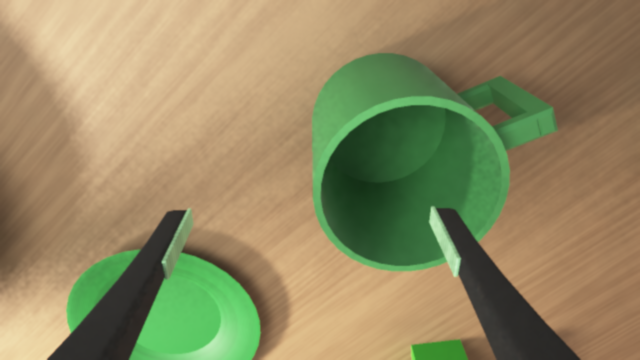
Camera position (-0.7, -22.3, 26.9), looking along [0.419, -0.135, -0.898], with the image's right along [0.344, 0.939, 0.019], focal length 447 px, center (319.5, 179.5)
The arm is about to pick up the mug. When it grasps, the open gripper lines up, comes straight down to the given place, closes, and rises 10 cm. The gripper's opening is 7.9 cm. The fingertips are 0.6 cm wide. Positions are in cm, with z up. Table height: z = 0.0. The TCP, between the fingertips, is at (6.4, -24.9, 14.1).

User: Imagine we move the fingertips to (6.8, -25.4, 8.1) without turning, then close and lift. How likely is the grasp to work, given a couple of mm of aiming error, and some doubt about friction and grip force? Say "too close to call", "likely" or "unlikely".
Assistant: likely

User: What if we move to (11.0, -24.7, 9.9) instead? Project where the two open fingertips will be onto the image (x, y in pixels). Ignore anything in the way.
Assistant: (265, 248) and (437, 247)

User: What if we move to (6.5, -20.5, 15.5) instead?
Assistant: (318, 197) and (587, 195)

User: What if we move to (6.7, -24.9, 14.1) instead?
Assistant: (195, 223) and (431, 221)
